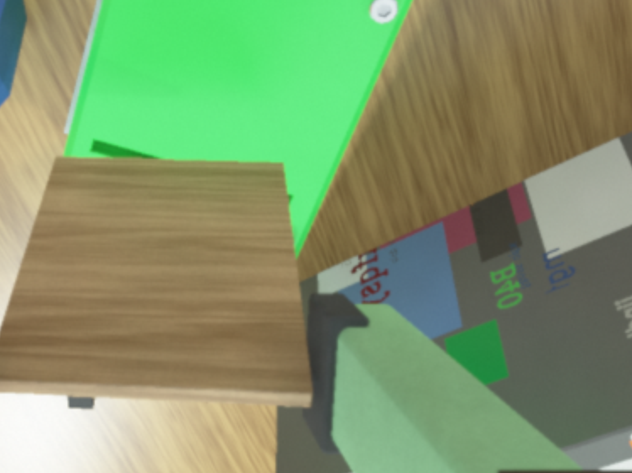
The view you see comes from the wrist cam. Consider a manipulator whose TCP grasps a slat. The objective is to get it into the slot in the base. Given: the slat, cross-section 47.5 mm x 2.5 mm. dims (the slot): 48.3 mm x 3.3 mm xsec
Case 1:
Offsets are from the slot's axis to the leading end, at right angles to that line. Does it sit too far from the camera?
No.
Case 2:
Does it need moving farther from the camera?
Yes.
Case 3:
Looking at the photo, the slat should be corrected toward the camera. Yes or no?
No
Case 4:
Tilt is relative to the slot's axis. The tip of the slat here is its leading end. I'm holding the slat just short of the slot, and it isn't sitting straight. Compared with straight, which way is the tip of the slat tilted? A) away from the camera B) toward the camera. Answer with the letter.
A
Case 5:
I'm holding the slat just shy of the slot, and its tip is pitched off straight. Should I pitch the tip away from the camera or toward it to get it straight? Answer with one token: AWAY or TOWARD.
TOWARD
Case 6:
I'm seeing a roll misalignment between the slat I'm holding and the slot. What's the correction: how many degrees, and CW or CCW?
15.4° CW
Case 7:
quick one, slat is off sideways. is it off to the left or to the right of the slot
to the left
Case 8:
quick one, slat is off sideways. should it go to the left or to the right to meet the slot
to the right
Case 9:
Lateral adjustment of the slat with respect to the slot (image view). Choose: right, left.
Right
